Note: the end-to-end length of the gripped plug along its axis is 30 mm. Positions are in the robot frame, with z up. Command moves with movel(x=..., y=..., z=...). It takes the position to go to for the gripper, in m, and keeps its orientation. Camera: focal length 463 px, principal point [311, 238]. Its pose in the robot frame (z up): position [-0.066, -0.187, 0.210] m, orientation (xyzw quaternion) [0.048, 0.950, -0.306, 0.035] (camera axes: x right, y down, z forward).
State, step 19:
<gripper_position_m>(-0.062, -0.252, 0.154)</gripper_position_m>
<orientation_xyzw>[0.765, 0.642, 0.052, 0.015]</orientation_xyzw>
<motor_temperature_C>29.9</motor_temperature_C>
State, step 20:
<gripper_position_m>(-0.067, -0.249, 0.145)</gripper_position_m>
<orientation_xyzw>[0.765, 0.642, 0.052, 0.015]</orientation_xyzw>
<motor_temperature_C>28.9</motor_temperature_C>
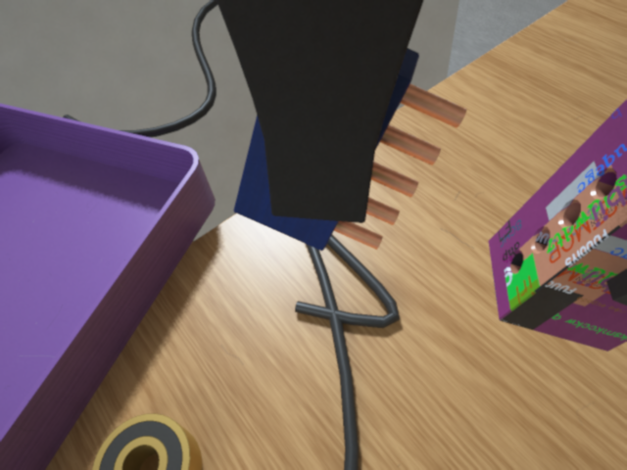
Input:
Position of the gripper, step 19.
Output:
(-0.062, -0.252, 0.154)

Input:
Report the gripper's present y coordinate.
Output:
-0.249 m

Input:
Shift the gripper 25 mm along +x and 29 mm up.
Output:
movel(x=-0.042, y=-0.249, z=0.174)

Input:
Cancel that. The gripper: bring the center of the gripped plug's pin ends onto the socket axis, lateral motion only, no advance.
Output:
movel(x=-0.069, y=-0.249, z=0.150)
